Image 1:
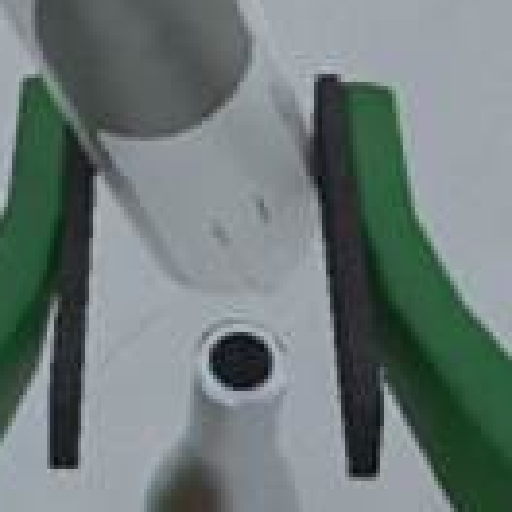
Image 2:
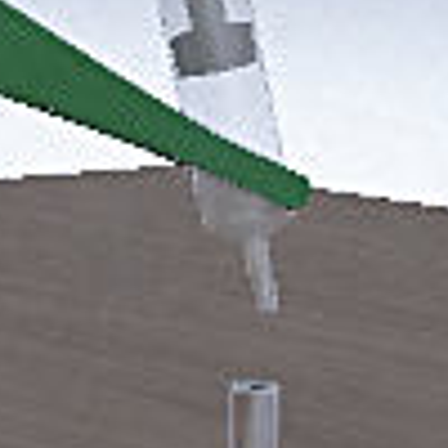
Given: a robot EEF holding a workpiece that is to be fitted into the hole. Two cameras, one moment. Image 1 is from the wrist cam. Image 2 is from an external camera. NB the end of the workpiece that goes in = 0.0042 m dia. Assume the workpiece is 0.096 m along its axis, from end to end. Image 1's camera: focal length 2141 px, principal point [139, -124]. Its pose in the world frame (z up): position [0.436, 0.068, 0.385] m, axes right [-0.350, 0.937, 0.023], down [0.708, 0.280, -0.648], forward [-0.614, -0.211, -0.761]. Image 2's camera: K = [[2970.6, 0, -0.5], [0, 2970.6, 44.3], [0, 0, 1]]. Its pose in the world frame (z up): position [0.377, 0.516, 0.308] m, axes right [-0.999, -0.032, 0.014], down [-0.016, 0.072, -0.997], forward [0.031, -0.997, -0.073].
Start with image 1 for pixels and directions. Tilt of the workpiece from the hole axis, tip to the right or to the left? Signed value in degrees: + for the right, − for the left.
13.6

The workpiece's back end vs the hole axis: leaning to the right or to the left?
Left

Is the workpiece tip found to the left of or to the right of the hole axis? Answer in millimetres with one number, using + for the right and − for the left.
1

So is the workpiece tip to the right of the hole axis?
Yes

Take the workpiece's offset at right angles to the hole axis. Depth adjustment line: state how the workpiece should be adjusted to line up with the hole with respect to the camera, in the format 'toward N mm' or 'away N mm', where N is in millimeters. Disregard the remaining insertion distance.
toward 2 mm

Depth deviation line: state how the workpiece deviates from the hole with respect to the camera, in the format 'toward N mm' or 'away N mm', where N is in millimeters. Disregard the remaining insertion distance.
away 2 mm

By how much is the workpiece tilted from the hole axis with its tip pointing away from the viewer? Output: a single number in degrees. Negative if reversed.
9.8

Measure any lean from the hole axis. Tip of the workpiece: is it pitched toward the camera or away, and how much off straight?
Away, 9.8°
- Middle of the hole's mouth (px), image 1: [241, 361]
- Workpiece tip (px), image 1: [267, 274]
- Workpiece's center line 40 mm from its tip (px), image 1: [153, 43]
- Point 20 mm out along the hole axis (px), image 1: [256, 237]
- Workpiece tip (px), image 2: [268, 312]
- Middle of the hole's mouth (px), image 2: [254, 385]
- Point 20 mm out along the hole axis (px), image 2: [257, 260]
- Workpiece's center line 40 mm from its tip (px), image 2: [217, 65]
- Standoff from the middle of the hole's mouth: 12 mm
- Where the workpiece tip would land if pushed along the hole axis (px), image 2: [266, 386]
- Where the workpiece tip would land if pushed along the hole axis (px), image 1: [257, 346]

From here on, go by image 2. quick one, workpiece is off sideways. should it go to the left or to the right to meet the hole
to the left
